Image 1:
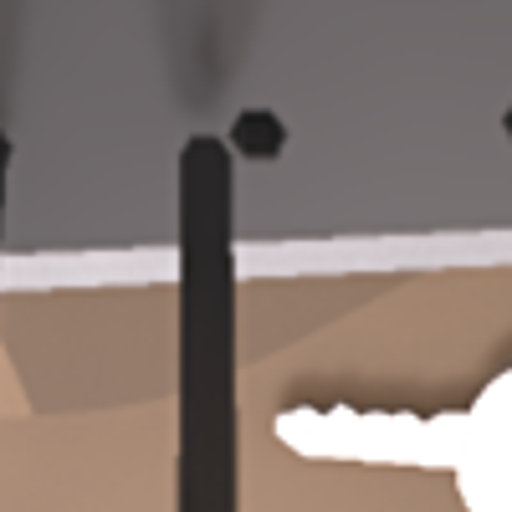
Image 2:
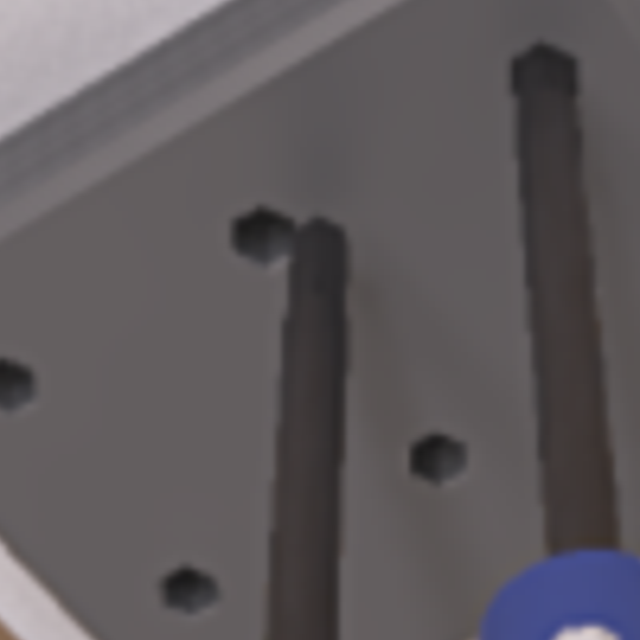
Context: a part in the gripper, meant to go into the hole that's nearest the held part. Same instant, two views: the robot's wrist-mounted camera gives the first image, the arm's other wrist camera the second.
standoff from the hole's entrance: 0.32 cm

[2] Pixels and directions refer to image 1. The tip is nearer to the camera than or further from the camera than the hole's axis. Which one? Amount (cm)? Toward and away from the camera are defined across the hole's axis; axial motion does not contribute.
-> nearer, 0.02 cm
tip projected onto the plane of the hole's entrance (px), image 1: (205, 131)
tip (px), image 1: (205, 154)
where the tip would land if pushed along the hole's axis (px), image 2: (319, 215)
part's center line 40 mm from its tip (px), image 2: (302, 602)
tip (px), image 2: (319, 242)

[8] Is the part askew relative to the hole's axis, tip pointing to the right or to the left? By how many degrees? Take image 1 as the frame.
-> 0°
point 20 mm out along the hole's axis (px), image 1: (262, 283)

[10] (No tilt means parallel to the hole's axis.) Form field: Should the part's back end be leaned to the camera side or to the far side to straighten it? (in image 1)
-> The back end should be leaned 3° to the camera side.

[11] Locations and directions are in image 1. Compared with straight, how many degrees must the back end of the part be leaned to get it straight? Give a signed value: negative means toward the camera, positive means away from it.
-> -3°
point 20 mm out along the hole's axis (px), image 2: (260, 414)
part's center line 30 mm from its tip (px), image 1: (207, 404)
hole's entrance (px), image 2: (264, 238)
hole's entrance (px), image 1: (258, 135)
